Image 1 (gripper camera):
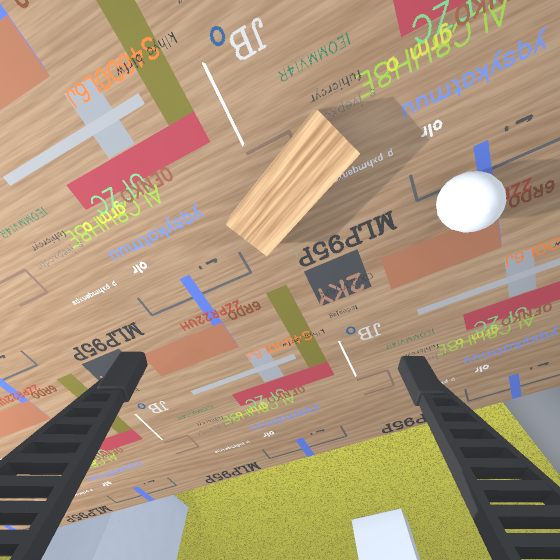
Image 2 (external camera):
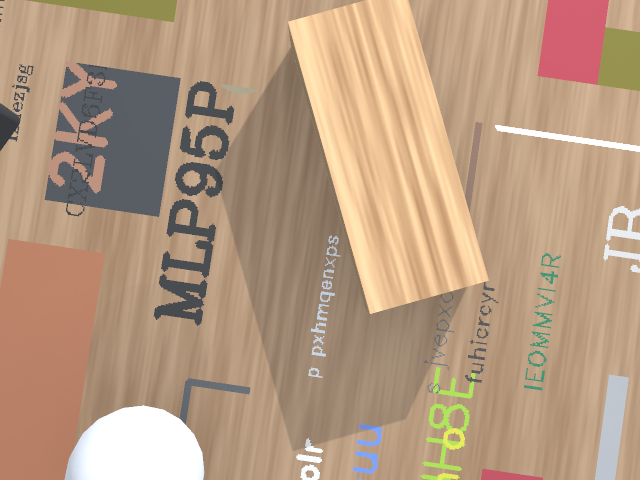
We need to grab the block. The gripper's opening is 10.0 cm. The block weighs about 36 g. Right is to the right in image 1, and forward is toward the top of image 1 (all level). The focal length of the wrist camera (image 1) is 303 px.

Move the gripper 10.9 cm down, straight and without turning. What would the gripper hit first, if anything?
Nothing

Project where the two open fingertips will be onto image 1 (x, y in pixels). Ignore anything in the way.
[205, 250] and [345, 253]

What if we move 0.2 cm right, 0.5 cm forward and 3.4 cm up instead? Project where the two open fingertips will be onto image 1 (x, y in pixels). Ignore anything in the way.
[105, 430] and [448, 434]

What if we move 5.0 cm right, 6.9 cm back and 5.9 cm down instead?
[276, 373] and [423, 375]

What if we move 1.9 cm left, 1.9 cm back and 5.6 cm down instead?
[158, 316] and [328, 319]

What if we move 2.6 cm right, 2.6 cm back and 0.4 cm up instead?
[217, 409] and [451, 412]

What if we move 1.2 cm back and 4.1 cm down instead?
[181, 322] and [367, 325]

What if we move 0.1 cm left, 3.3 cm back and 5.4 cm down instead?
[191, 337] and [356, 339]

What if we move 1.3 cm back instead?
[153, 381] and [393, 384]

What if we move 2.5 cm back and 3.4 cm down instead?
[181, 347] and [367, 350]
